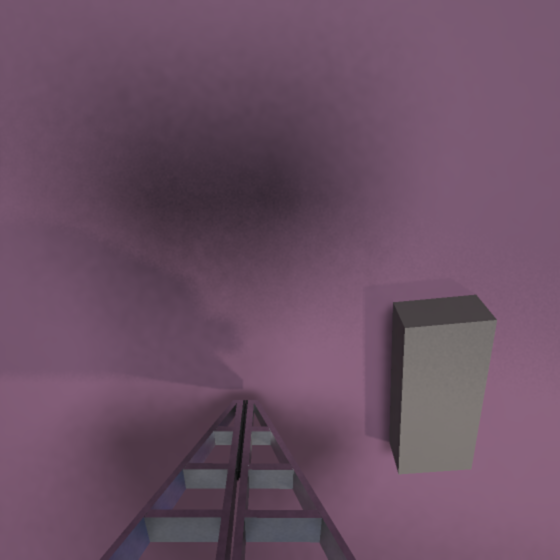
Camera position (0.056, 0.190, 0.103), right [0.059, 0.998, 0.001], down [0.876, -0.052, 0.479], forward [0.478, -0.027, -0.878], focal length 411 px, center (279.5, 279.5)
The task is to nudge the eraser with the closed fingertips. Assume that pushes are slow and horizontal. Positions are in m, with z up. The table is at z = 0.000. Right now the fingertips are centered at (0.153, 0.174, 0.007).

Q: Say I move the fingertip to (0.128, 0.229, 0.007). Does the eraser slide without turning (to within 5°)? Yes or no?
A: No

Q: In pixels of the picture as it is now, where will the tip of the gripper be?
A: (427, 332)

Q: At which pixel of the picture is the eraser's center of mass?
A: (434, 390)
